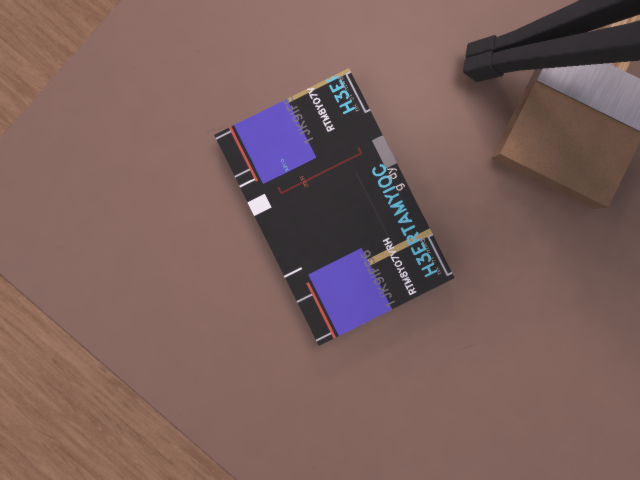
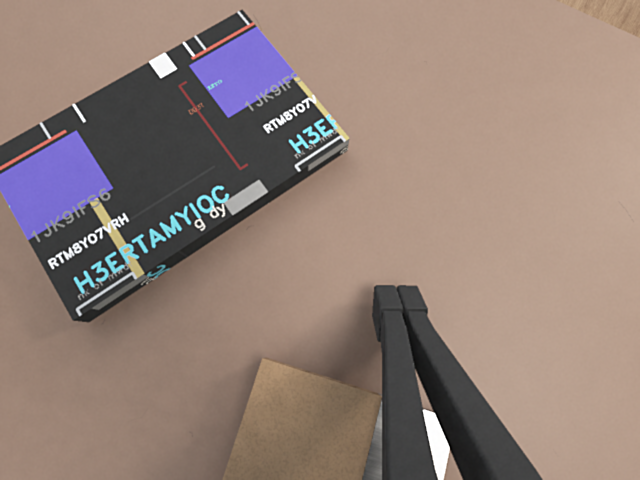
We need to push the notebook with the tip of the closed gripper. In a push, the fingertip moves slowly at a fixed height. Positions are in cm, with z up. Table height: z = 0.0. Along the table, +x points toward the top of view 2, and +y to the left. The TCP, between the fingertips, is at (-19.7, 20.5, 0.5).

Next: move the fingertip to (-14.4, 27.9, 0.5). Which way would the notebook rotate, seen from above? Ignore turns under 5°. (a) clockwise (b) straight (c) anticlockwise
b
